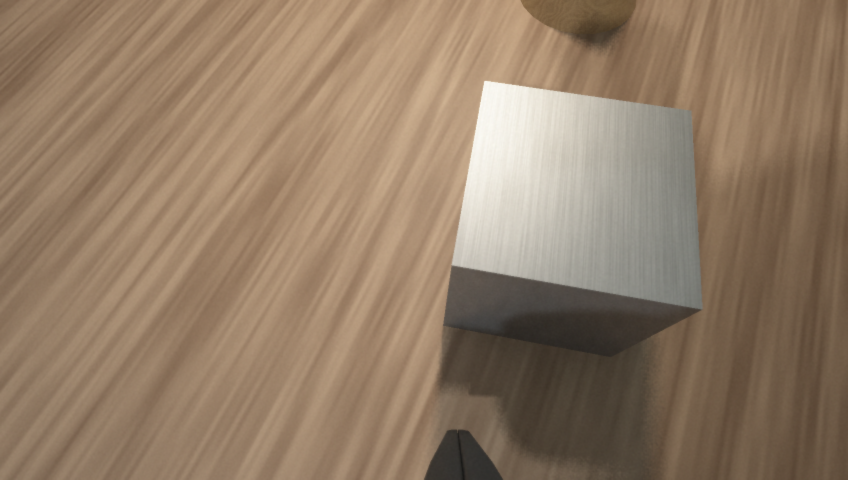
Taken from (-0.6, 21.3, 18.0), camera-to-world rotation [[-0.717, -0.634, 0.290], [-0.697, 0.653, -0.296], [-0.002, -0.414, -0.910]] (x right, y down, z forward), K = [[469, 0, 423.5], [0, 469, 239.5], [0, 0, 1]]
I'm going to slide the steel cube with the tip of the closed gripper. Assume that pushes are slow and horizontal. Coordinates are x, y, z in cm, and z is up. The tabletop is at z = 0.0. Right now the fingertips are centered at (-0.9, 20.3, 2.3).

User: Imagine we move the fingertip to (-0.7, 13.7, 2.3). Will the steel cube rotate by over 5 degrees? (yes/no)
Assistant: yes

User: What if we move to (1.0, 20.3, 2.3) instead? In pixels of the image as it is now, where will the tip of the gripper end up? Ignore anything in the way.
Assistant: (412, 388)

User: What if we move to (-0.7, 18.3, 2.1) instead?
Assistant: (491, 384)

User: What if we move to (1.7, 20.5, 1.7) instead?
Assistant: (394, 382)

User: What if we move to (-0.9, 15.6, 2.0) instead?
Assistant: (548, 330)

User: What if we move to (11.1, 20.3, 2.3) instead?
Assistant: (225, 198)

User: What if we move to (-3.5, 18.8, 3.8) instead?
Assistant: (565, 464)
